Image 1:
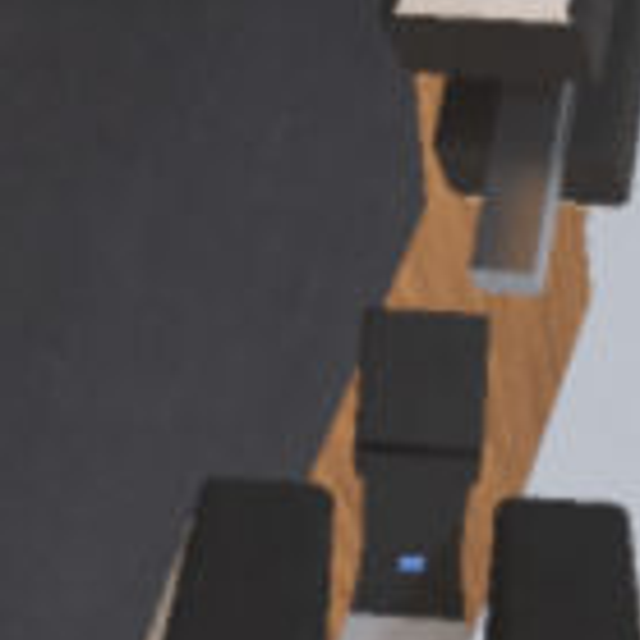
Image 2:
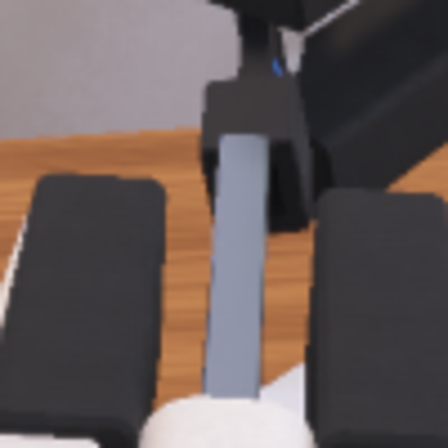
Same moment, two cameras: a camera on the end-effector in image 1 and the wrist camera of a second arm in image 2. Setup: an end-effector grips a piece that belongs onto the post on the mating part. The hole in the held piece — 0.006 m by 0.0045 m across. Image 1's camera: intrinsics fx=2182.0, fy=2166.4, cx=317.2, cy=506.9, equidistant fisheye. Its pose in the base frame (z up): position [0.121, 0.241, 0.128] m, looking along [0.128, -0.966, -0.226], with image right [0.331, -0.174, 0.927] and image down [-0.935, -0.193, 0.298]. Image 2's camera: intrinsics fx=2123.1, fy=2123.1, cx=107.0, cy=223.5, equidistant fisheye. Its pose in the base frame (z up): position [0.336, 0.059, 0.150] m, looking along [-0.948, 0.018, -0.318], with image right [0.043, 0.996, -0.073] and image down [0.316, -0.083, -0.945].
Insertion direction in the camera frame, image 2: [-0.08, 0.48, -0.88]
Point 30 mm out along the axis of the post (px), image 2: [251, 24]
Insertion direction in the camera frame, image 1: [0.19, -0.94, 0.29]
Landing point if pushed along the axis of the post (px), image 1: [437, 271]
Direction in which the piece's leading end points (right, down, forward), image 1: [0.08, -0.94, 0.33]
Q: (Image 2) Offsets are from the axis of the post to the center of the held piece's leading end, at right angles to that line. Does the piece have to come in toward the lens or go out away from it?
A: in
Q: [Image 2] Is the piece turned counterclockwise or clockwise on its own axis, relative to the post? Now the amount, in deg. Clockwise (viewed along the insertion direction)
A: 12 deg clockwise
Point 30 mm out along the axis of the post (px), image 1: [439, 636]
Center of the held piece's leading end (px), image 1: [426, 330]
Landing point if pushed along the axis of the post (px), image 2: [253, 220]
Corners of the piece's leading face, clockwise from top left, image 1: [363, 304], [491, 312], [485, 355], [363, 348]
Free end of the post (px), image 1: [505, 282]
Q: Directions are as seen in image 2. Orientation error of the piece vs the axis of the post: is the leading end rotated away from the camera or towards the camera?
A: Away
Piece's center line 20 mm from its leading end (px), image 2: [261, 73]
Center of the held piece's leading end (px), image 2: [255, 192]
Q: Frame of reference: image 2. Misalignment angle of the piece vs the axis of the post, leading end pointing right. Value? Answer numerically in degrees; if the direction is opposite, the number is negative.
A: 0
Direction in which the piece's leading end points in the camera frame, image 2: [-0.09, 0.58, -0.81]
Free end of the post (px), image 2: [243, 164]
